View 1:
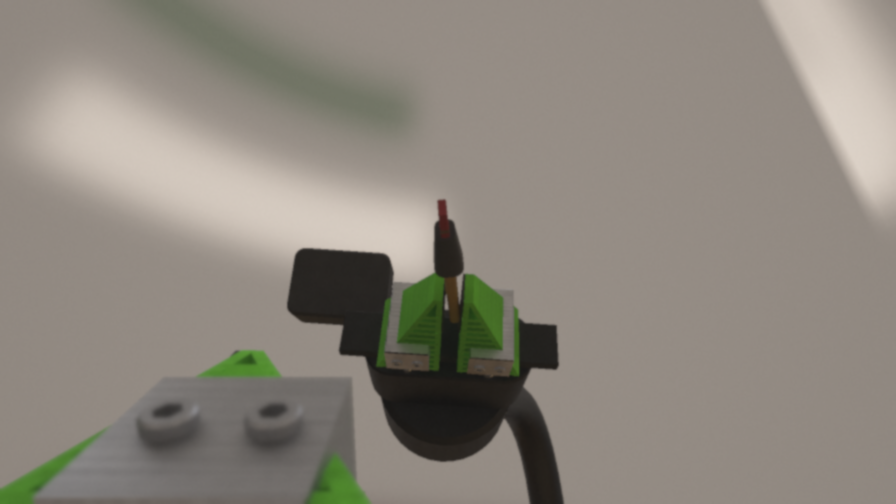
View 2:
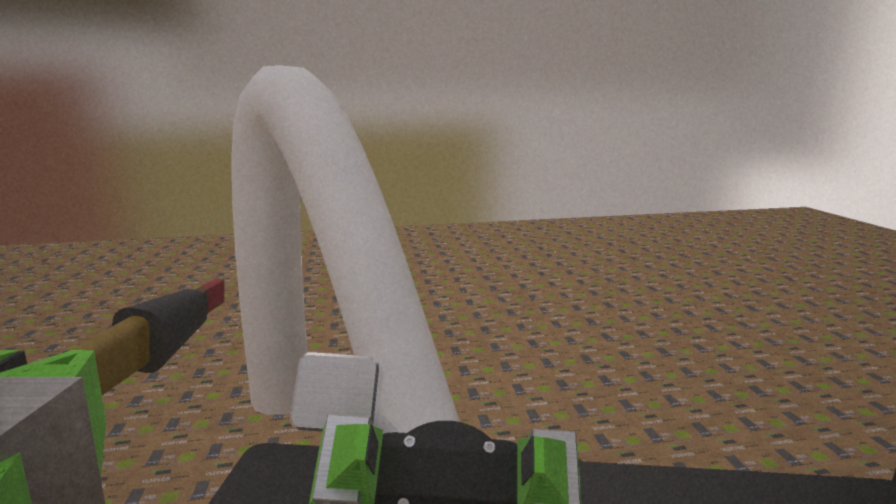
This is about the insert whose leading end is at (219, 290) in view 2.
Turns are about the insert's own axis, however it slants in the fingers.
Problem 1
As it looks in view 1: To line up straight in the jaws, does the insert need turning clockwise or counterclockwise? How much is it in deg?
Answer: 7° clockwise
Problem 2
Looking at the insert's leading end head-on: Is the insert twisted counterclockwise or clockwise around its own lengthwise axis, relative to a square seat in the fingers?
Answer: counterclockwise
